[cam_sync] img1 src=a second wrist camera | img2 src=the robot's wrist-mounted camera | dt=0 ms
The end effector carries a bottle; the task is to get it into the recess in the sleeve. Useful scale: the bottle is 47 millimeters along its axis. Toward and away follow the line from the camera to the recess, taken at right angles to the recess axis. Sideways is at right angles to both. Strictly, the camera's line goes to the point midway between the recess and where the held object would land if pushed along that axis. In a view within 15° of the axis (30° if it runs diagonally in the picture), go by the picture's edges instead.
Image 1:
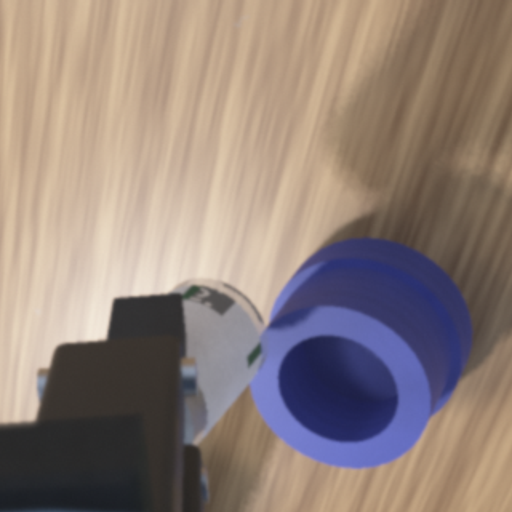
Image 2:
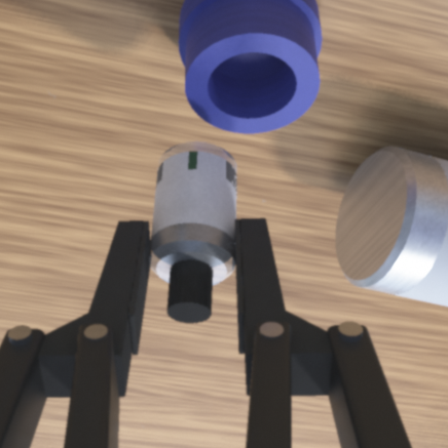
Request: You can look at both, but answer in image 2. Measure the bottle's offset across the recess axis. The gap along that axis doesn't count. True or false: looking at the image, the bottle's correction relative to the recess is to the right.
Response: True
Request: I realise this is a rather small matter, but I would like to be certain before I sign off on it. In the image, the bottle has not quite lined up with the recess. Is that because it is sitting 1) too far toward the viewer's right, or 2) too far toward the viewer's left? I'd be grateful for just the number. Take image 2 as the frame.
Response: 2
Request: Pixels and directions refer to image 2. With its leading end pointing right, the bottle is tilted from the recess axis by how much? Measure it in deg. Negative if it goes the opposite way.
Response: 2
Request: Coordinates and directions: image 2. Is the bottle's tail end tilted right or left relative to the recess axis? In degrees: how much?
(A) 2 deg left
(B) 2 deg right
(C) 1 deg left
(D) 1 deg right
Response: A
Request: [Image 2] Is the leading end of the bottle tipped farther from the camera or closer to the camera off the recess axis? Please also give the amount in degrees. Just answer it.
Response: 2 deg closer
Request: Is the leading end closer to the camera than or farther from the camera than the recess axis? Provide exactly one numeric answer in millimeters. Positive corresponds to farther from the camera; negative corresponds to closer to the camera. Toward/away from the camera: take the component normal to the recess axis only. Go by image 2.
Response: 20
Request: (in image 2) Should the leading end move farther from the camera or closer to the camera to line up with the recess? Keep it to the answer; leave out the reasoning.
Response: Closer
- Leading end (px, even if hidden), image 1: (216, 328)
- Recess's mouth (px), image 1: (336, 390)
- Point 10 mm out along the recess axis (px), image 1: (320, 418)
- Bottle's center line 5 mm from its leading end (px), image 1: (205, 340)
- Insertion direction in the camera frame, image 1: [0.42, -0.50, 0.76]
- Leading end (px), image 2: (197, 162)
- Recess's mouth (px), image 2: (251, 87)
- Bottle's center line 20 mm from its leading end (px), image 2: (194, 221)
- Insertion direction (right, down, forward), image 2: [0.02, -0.81, 0.59]
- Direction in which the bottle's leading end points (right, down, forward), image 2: [0.05, -0.82, 0.56]
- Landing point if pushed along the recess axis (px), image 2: (198, 140)
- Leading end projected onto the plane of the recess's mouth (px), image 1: (233, 307)
